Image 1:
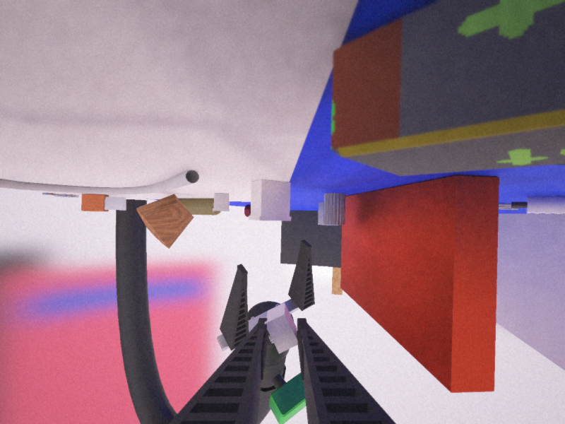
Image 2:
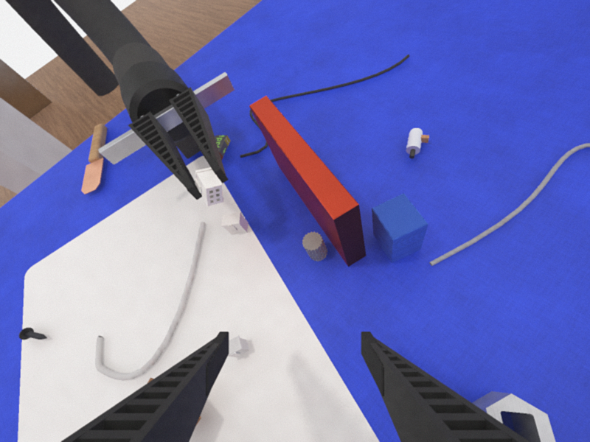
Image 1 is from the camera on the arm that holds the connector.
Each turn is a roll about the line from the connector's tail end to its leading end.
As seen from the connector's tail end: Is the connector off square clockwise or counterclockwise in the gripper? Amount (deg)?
counterclockwise, 26°
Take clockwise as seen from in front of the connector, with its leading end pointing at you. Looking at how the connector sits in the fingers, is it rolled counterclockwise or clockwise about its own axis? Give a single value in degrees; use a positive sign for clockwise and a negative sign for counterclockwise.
26
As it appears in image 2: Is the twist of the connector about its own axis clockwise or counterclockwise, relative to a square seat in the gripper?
clockwise
